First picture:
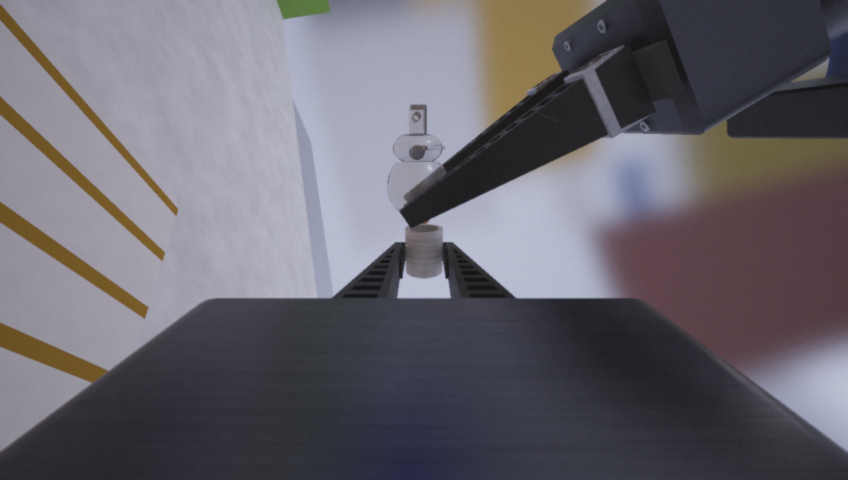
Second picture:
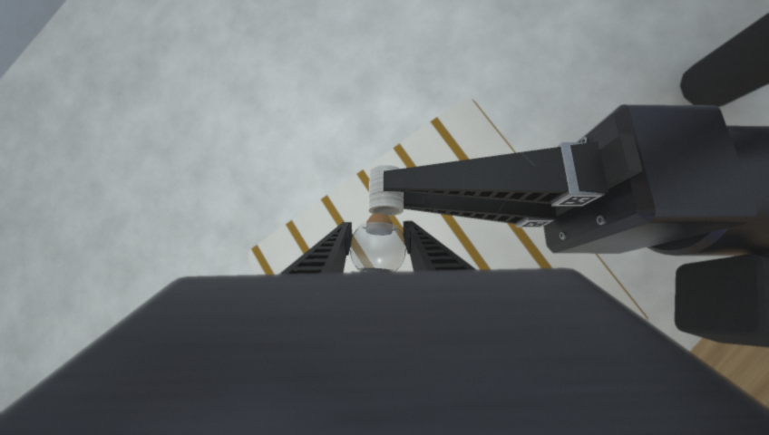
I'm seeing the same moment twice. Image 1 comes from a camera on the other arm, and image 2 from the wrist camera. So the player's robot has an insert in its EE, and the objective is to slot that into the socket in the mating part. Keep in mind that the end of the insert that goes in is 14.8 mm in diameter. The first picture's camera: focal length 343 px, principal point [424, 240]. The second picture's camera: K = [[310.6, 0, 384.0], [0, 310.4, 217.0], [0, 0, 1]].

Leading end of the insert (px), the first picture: [418, 222]
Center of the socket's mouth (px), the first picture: [423, 228]
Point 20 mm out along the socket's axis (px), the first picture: [423, 188]
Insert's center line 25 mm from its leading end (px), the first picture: [417, 173]
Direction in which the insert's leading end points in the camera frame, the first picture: [0.00, 0.97, 0.23]
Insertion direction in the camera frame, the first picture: [0.00, 0.96, 0.28]
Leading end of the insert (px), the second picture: [379, 216]
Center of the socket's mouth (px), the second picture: [386, 211]
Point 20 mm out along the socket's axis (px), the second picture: [385, 246]
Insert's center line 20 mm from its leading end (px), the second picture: [377, 251]
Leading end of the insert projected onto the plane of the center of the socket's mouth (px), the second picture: [380, 212]
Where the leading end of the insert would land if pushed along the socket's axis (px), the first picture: [418, 226]
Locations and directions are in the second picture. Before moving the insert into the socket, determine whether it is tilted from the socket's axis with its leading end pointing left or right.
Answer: Right
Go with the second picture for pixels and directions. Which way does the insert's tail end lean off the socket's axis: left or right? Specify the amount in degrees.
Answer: 3° left
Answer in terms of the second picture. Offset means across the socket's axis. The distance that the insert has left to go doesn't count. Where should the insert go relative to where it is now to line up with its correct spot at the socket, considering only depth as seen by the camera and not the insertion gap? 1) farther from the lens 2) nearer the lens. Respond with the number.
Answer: 2
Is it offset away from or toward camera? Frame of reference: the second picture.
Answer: Away
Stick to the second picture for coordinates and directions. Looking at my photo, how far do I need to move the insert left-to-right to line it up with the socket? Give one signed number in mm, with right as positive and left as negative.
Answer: +3 mm
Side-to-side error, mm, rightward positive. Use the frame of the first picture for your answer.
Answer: -3 mm
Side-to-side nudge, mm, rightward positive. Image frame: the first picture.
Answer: 3 mm
